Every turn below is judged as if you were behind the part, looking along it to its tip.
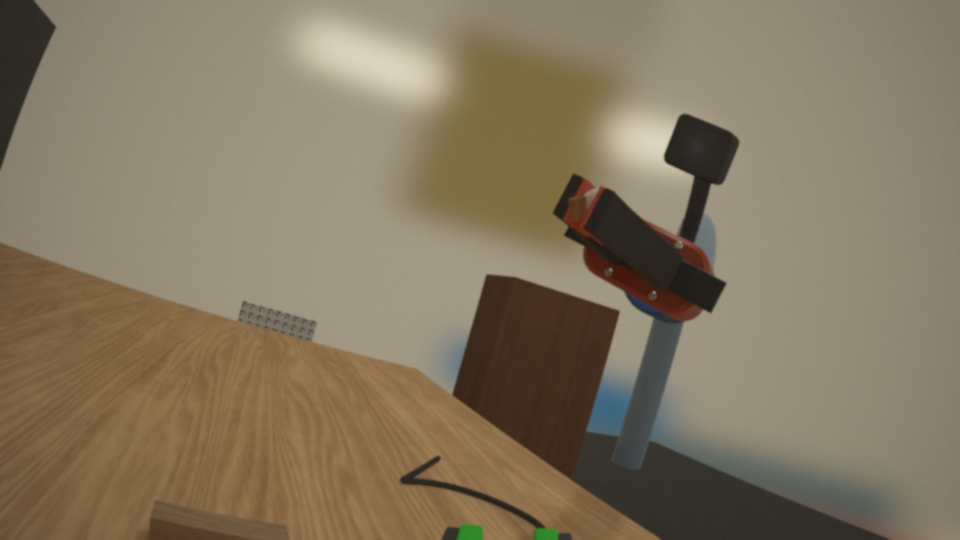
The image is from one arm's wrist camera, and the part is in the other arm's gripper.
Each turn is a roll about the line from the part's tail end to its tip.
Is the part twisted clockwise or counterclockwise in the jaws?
clockwise
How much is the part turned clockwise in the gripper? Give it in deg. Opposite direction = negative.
+18
